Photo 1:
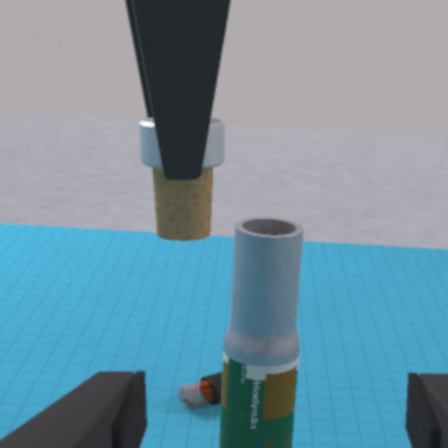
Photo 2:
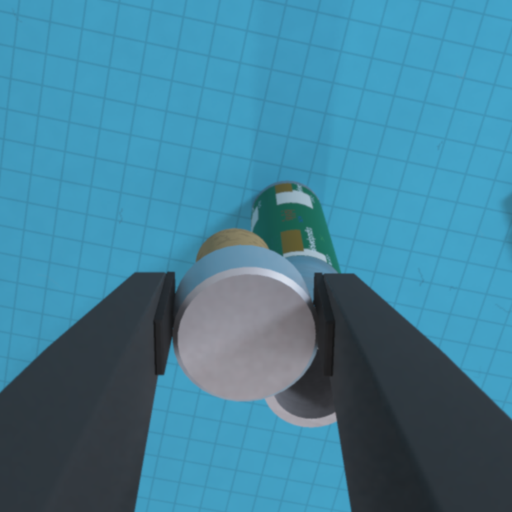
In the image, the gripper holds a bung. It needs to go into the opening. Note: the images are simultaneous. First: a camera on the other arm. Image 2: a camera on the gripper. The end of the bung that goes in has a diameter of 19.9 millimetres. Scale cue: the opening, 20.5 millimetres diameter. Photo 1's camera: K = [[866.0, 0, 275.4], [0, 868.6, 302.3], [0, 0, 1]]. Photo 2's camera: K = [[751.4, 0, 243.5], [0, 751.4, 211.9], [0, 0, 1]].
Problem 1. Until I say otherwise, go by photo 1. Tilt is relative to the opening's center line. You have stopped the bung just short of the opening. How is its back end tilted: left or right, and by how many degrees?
Left, 2.5°
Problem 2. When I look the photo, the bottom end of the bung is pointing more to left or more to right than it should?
right
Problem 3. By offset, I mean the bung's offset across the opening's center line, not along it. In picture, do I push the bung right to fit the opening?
Yes
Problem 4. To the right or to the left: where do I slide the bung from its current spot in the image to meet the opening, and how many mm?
To the right, 30.1 mm
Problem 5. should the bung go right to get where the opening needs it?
yes
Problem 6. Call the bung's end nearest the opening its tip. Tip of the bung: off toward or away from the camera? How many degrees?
Toward, 4.3°
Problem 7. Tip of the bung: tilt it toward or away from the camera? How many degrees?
Away, 4.3°
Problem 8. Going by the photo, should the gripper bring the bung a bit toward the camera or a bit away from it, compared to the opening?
A bit away from the camera, 25.6 mm.
